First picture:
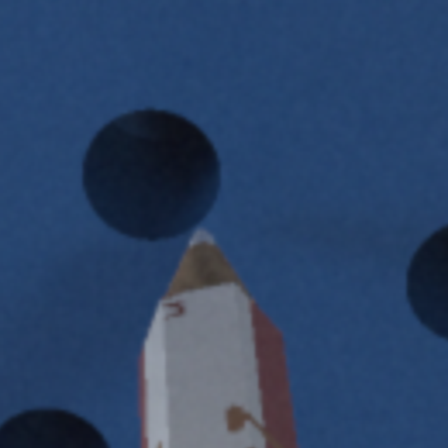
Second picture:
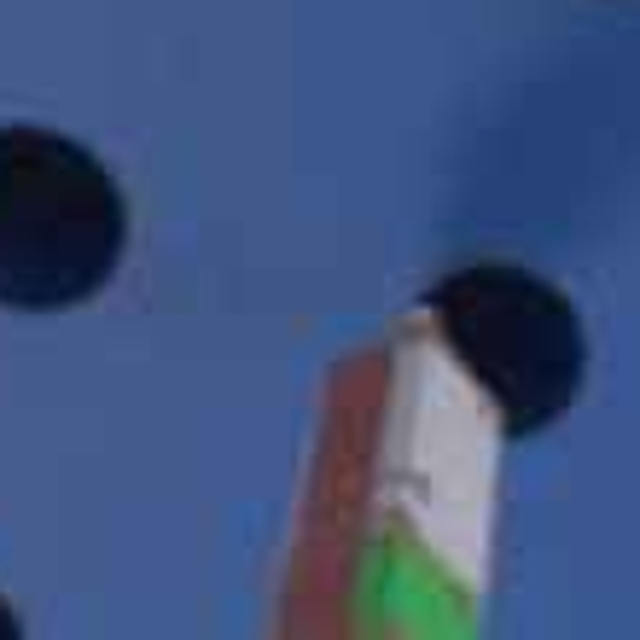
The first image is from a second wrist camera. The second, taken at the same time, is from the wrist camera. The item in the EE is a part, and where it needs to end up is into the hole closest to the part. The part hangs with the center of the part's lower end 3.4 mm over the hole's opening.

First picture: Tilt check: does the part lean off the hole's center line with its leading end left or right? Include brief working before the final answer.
Leading end at [201, 234]
30 mm back along its center line: [215, 409]
If it were straight, that would be at [198, 409]
The difference has a component of 16.9 px right
At about 14.53 px/mm, that's 16.9 / 14.53 = 1.2 mm
Its tail end leans asin(1.2 / 30) = 2° that way, so its leading end points left
Final answer: left
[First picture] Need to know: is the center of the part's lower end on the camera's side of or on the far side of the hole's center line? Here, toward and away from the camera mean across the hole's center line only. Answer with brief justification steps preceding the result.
The first picture: leading end at [201, 234], hole at [151, 175]
The second picture: leading end at [421, 316], hole at [494, 354]
Let g be the gap along the axis, d the offset away from the first picture's camera, and s the offset to the right in the first picture
s ≈ 4.1 mm
In the first picture it looks 4.3 mm out along the axis: 0.37 g + 0.93 d - 0.02 s = 4.3
In the second picture it looks -2.1 mm out along the axis: 0.31 g - 0.95 d - 0.01 s = -2.1
Solving: g = 3.5 mm, d = 3.3 mm
Final answer: far side
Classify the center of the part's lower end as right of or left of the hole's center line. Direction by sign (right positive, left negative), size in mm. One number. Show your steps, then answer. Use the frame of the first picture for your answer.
Leading end at [201, 234], hole at [151, 175]
Gap along the axis ≈ 3.4 mm
Pushed straight in, it lands at [201, 217]
Its miss has a component of 52.0 px right
Scale that way ≈ 12.59 px/mm
Offset = 52.0 / 12.59 = 4.1 mm
Final answer: 4.1
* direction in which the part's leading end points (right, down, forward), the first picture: [-0.04, -0.55, 0.84]
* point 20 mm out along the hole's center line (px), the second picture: [497, 468]
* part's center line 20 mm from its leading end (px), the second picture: [403, 431]
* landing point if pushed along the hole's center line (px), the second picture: [422, 298]
